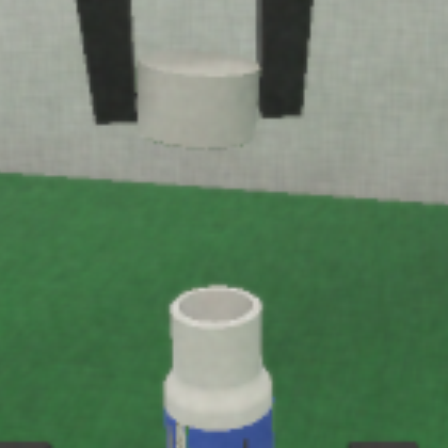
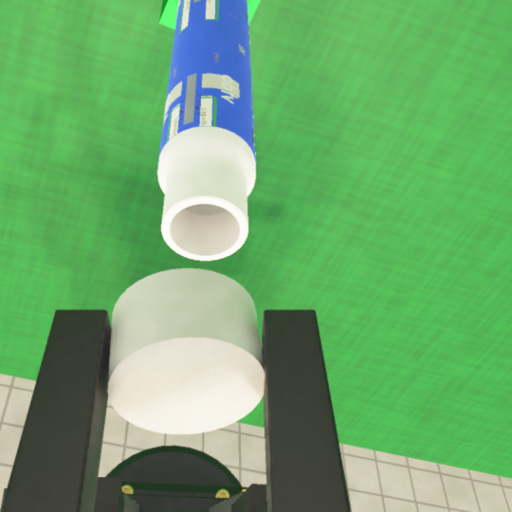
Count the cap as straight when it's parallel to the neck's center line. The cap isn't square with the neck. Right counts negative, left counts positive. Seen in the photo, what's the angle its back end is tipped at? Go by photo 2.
-4.7°
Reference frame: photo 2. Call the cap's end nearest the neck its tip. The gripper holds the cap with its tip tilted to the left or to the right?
The tip is tilted to the left.
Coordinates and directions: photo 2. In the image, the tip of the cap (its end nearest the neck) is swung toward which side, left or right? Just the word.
left
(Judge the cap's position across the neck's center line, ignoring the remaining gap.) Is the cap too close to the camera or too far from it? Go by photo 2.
Too close
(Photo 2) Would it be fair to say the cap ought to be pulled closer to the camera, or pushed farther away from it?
pushed
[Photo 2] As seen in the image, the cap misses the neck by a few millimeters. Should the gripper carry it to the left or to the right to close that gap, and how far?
To the right, 2.8 mm
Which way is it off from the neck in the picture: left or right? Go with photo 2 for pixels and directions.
Left
